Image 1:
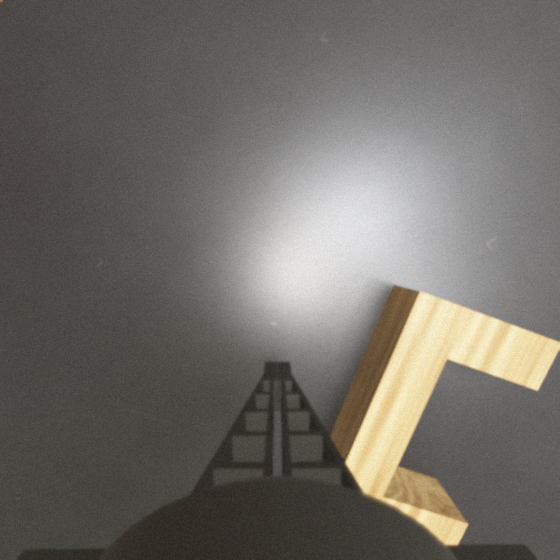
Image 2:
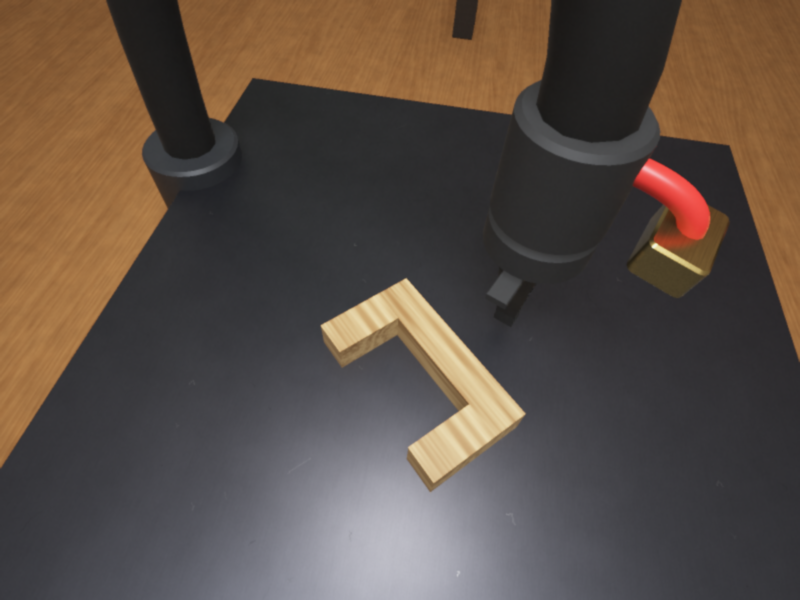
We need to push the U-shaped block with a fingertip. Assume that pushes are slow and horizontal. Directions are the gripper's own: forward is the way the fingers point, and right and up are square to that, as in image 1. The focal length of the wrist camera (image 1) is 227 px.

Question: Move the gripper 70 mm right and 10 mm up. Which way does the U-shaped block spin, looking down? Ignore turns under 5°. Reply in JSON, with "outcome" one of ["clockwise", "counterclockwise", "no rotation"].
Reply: {"outcome": "clockwise"}

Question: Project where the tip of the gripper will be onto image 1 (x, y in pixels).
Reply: [407, 356]

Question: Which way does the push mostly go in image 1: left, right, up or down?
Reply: right

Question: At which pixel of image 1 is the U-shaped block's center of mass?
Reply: [406, 415]

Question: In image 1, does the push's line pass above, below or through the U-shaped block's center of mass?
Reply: Above it

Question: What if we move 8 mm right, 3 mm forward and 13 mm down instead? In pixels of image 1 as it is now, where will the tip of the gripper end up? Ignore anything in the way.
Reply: [292, 392]
